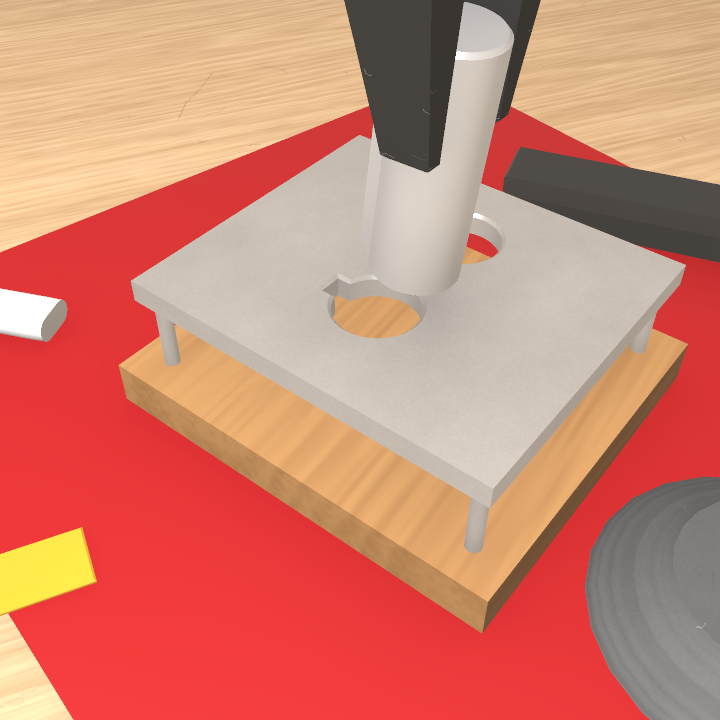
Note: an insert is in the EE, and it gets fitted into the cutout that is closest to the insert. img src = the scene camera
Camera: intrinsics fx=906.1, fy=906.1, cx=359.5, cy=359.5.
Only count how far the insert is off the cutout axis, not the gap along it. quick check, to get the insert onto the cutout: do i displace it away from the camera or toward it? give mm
toward the camera, 4 mm
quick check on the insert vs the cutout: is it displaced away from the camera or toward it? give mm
away from the camera, 4 mm
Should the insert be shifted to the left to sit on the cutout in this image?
Yes
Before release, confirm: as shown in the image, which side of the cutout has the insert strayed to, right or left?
Right
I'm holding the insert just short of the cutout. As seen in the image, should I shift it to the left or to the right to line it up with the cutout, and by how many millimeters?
To the left, 10 mm
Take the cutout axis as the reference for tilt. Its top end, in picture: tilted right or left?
right
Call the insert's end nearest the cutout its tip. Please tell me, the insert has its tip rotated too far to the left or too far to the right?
Too far to the left.
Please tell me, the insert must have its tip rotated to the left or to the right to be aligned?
To the right.
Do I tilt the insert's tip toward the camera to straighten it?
Yes.
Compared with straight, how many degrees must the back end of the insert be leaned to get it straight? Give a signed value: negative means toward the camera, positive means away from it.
+4.0°
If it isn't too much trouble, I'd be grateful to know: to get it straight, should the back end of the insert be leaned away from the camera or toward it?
Away
